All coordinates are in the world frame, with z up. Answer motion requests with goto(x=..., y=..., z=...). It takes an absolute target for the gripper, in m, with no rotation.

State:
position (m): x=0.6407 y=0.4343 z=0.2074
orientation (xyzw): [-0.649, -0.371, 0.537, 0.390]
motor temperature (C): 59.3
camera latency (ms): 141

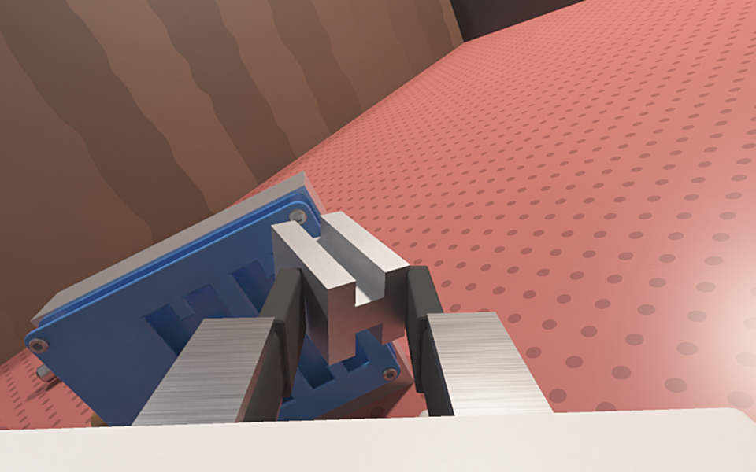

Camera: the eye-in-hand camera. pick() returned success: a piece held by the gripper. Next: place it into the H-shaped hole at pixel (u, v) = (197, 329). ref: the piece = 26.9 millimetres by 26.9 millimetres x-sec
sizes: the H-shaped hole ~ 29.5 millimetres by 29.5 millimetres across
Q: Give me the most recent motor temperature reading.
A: 59.3 C
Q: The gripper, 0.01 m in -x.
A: goto(x=0.6307, y=0.4343, z=0.2074)
